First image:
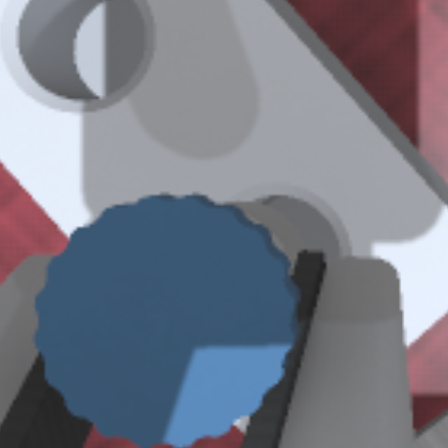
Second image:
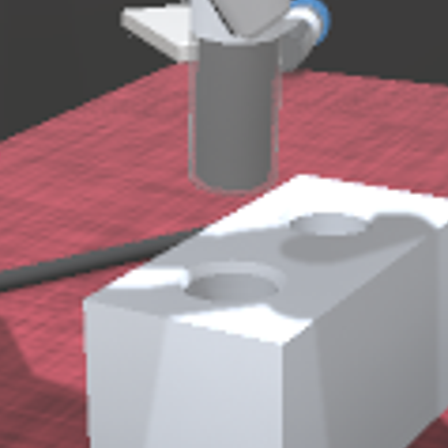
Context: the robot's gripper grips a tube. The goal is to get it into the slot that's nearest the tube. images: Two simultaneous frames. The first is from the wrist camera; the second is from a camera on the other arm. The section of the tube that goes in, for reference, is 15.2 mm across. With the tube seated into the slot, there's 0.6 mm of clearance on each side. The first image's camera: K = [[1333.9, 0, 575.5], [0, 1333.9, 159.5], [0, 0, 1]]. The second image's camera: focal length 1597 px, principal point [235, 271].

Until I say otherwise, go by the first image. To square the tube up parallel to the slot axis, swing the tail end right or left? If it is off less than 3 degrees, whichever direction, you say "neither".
Left
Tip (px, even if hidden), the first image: [241, 266]
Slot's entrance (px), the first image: [275, 259]
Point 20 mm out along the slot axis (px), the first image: [244, 272]
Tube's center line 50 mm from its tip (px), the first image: [176, 314]
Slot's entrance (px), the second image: [231, 280]
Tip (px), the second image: [232, 181]
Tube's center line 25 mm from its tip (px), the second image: [236, 40]
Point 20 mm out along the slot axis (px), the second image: [230, 171]
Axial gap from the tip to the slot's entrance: 17.9 mm
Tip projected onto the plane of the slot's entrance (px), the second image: [233, 278]
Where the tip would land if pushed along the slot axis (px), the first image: [269, 254]
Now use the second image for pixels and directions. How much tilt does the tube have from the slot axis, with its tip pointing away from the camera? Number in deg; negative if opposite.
5
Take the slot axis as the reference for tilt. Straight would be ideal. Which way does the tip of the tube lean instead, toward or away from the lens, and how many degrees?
Away from the lens, 5°
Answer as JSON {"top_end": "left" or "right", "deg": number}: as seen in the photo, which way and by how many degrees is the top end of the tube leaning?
{"top_end": "right", "deg": 2}
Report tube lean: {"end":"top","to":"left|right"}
{"end":"top","to":"right"}
